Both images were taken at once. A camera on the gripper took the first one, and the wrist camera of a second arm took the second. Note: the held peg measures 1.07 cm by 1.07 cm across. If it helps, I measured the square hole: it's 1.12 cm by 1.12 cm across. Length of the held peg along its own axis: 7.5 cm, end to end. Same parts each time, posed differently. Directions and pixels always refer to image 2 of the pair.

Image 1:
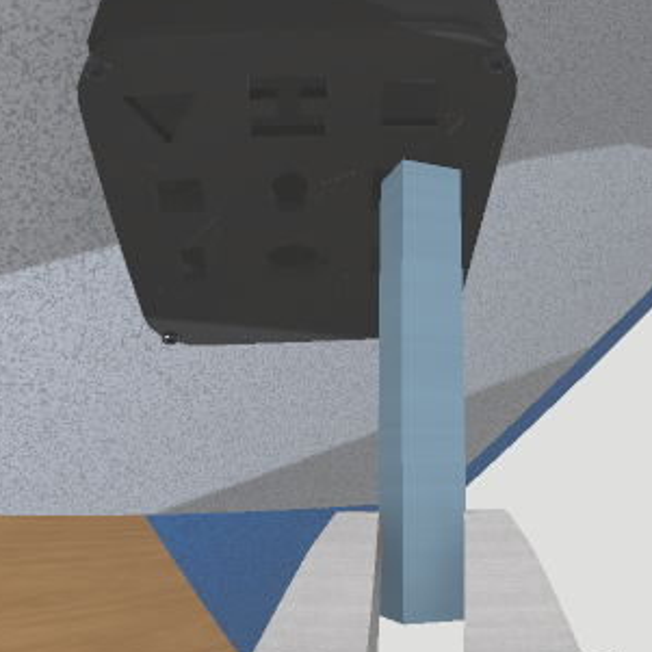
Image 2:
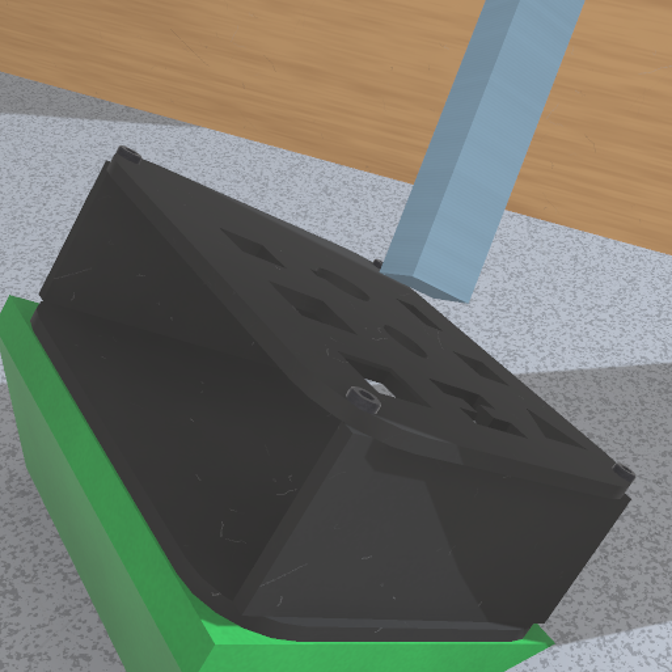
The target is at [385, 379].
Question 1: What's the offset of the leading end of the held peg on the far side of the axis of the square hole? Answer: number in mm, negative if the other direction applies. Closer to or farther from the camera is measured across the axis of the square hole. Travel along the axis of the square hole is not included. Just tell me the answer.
3
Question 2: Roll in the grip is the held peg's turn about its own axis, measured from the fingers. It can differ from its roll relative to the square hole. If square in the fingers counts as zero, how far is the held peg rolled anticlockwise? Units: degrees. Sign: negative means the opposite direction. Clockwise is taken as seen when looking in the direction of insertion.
-27
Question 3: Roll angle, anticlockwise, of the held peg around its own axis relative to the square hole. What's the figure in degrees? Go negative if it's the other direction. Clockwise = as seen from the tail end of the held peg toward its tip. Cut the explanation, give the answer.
-16

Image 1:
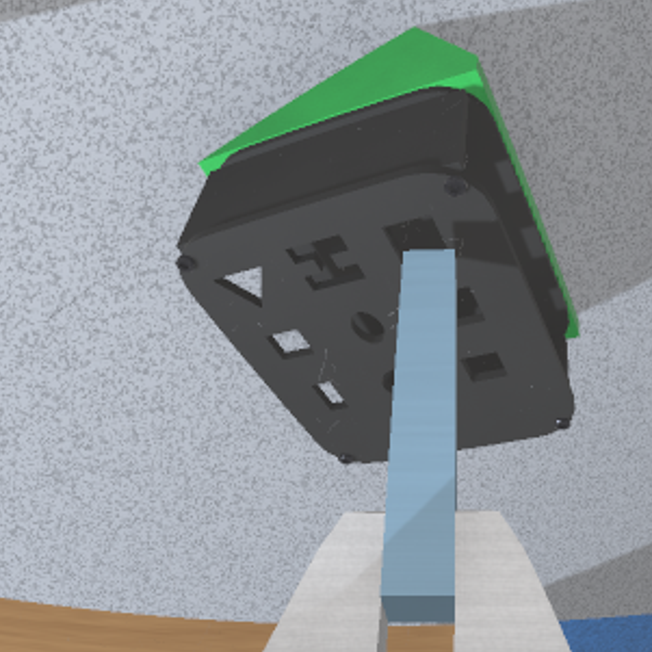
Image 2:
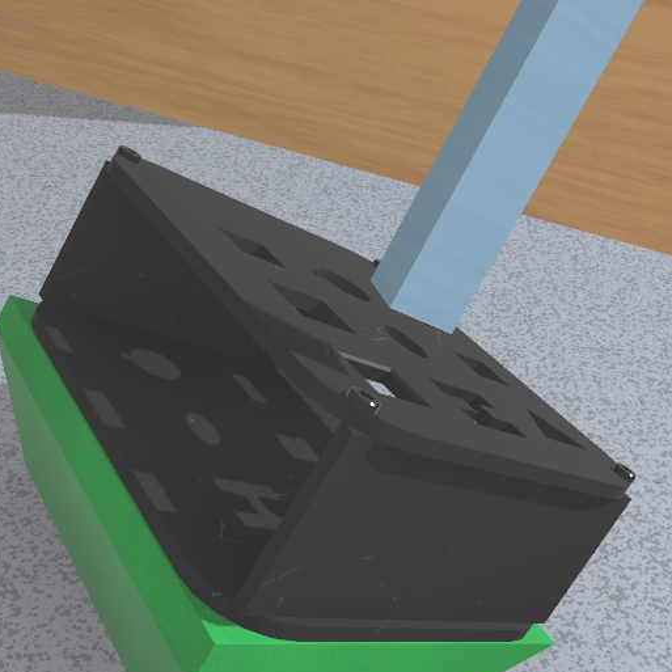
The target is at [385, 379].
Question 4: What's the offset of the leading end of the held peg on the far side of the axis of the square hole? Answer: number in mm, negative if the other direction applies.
-5
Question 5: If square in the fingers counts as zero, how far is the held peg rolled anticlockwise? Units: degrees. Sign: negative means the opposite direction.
0
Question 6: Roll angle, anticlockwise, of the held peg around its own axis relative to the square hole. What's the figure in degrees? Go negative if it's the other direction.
-18

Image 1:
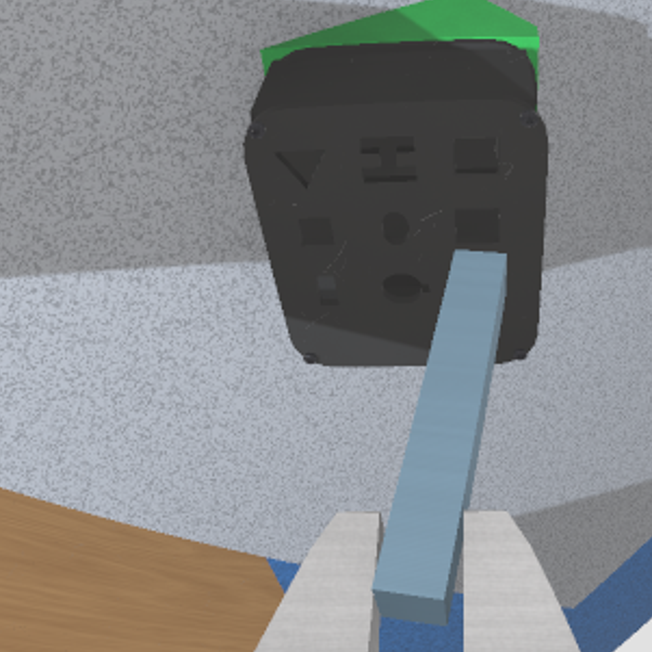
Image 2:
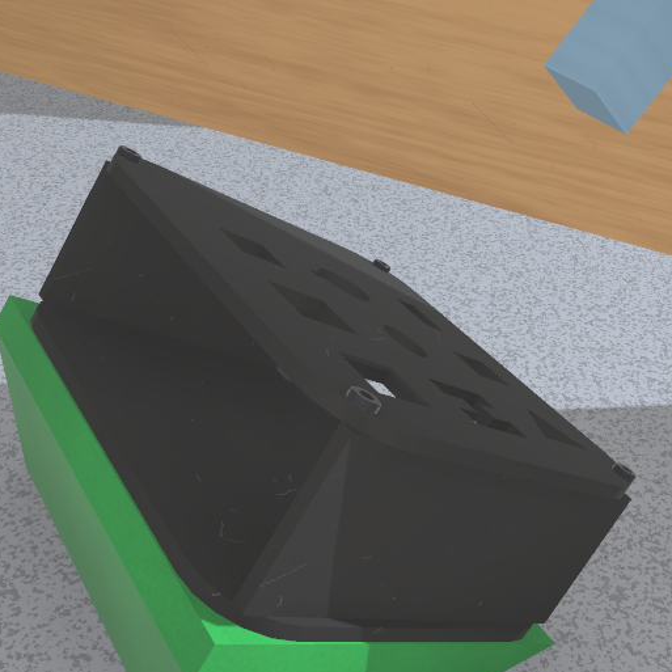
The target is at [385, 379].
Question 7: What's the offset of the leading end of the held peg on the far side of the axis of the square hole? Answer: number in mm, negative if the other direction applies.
-3
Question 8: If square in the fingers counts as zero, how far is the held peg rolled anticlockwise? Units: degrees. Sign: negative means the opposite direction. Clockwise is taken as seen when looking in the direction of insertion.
0
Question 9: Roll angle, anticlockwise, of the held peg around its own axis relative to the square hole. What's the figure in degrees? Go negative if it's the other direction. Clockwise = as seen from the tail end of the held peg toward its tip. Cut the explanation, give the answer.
0

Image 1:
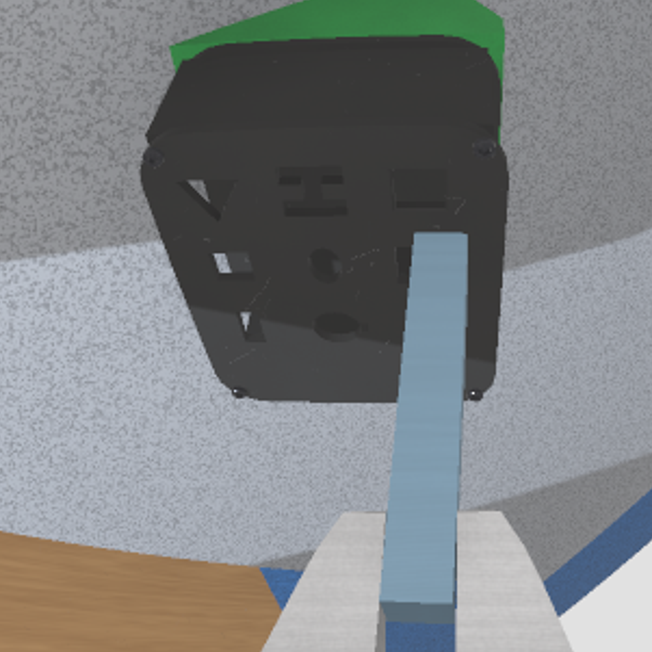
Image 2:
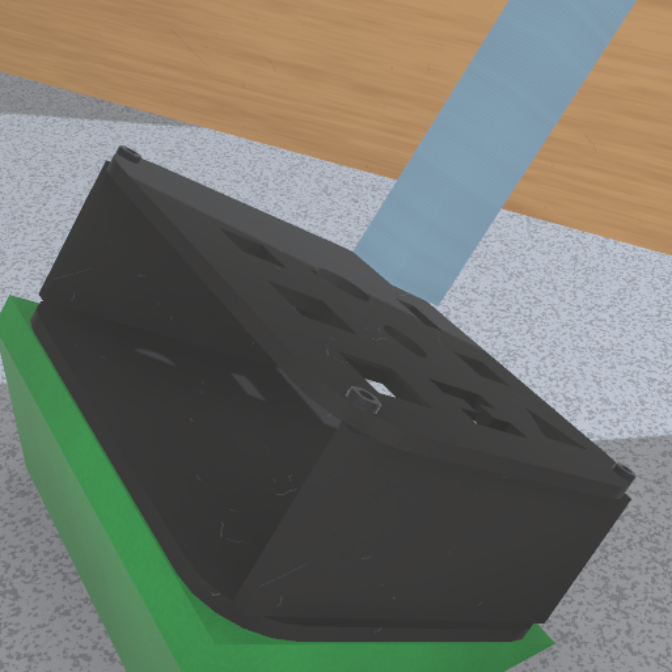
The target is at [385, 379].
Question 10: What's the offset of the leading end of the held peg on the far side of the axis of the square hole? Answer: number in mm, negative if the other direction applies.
0
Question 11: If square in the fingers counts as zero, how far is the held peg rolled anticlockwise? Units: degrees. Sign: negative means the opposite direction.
-1
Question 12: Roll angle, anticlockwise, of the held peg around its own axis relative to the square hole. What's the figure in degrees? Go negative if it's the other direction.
2

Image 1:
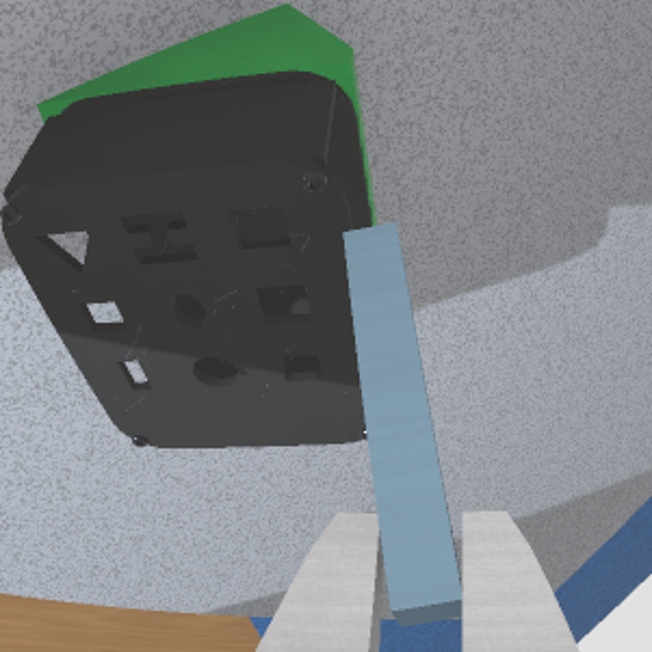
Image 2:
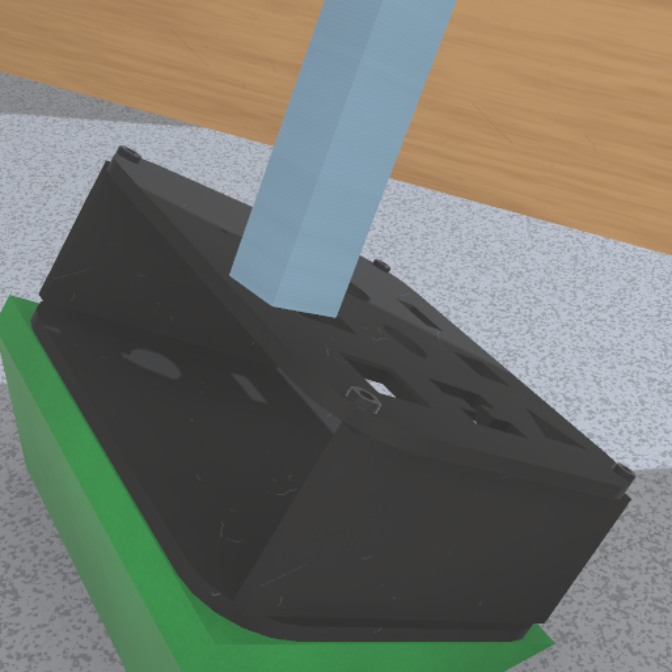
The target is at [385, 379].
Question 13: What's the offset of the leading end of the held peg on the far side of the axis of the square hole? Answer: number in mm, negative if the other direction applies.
-16
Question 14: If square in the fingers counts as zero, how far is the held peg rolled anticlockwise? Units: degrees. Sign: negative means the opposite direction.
2
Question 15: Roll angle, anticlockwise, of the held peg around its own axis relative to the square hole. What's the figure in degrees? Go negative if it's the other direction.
3
